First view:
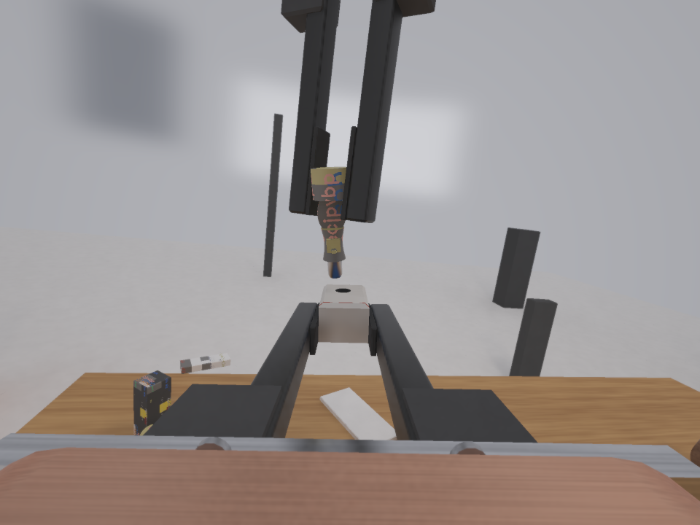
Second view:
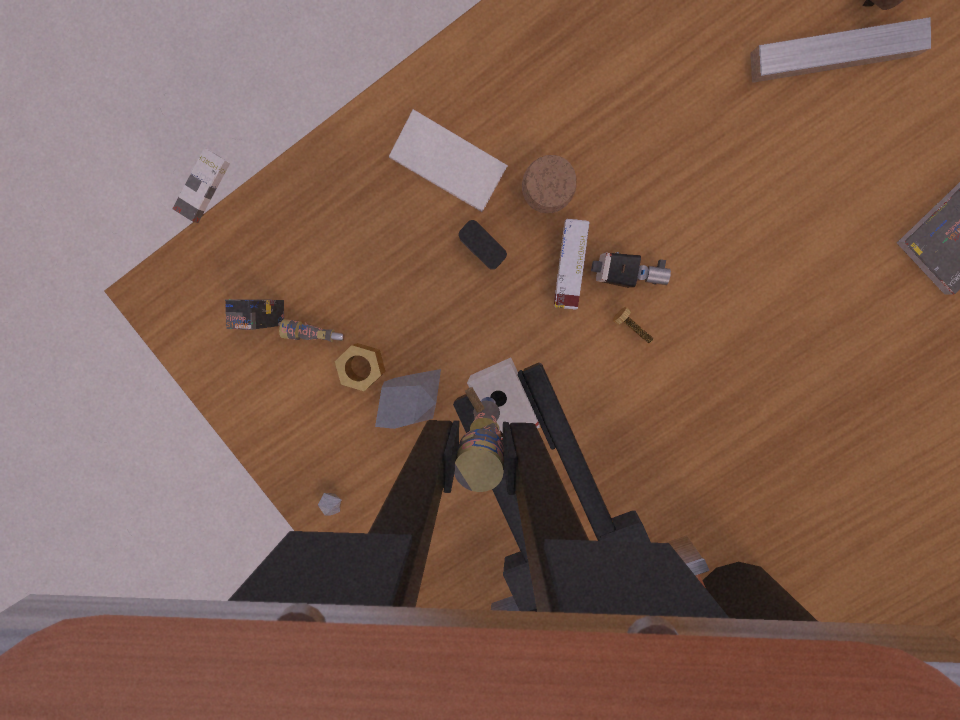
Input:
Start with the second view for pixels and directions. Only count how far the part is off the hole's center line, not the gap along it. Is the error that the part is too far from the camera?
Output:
Yes
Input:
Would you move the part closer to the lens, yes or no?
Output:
Yes
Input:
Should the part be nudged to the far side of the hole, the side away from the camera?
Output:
No
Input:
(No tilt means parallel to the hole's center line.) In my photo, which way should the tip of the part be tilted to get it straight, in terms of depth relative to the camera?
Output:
Away from the camera
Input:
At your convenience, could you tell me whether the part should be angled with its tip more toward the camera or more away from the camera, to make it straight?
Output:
Away
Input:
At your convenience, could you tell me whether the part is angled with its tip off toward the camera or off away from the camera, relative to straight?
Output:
Toward
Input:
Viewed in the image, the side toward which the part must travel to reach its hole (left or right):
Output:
Right
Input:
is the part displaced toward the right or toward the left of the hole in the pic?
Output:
toward the left
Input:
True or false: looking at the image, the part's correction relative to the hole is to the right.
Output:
True
